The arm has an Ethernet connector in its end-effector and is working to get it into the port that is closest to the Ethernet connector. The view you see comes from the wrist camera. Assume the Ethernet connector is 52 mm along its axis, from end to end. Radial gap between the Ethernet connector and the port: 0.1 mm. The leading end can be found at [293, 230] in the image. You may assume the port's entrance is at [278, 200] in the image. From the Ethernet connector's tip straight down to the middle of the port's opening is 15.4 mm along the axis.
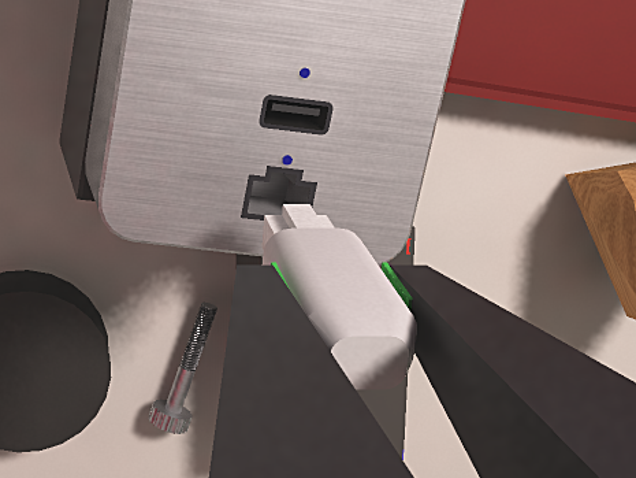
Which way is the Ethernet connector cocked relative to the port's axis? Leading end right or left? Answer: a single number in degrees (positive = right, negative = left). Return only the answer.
3
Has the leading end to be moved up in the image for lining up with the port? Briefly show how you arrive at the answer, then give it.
Leading end at [293, 230], port at [278, 200]
Gap along the axis ≈ 15.4 mm
Pushed straight in, it lands at [273, 208]
Its miss has a component of 7.8 px down in the image
Scale that way ≈ 4.78 px/mm
Offset = 7.8 / 4.78 = 1.6 mm
Final answer: Yes
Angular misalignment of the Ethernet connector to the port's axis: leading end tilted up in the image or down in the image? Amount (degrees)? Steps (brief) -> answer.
Leading end at [293, 230]
50 mm back along its center line: [363, 355]
If it were straight, that would be at [381, 330]
The difference has a component of 25.7 px down in the image
At about 6.26 px/mm, that's 25.7 / 6.26 = 4.1 mm
Its back end leans asin(4.1 / 50) = 5° that way, so its leading end points up in the image
Final answer: Up, 5°
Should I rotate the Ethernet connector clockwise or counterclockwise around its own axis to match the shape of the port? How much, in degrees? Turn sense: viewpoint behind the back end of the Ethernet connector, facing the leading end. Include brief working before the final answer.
Across its leading end, its midline runs from [262, 230] to [324, 230]
Matched to the port, that would run from [263, 226] to [323, 234]
So it's rolled about 8° counterclockwise
Final answer: Clockwise, 8°
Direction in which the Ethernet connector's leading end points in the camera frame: [0.00, -0.37, 0.93]
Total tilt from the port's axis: 5°
